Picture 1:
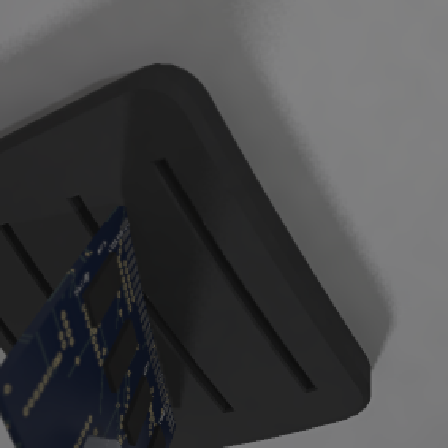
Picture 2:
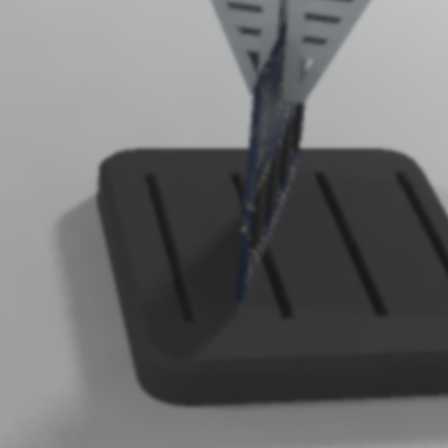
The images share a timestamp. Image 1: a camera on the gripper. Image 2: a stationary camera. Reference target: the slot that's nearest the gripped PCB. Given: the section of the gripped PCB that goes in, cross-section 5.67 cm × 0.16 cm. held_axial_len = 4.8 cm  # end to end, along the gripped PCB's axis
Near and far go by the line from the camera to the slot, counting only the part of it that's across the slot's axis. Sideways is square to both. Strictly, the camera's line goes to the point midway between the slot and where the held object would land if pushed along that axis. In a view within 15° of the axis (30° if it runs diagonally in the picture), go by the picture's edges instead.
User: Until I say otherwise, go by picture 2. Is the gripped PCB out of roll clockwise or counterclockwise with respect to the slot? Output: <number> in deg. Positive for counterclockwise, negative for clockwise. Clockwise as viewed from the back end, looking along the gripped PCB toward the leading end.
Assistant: -23.2
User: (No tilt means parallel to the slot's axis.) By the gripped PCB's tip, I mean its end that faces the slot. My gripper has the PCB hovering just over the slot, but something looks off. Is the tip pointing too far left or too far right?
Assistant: Too far right.
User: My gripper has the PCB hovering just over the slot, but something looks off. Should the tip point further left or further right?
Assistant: Further left.
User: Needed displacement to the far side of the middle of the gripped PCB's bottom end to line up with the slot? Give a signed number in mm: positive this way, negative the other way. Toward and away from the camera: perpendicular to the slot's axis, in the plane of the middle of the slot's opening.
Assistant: -2.2
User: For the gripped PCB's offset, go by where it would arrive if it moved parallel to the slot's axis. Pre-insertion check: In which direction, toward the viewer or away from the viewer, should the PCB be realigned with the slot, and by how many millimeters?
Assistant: Toward the viewer, 2.2 mm
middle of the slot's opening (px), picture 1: (154,317)
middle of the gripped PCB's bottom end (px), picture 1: (148,330)
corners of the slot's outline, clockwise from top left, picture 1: (70,200), (78,197), (231,408), (223,410)
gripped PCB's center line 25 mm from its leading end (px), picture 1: (108,419)
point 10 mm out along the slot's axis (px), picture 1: (138,349)
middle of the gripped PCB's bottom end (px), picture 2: (268,229)
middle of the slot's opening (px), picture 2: (259,240)
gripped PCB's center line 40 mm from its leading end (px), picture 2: (284,59)
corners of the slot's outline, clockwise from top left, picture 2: (230,174), (239,174), (292,316), (282,316)
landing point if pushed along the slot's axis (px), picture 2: (268,236)
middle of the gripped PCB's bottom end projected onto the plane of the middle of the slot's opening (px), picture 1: (150,325)
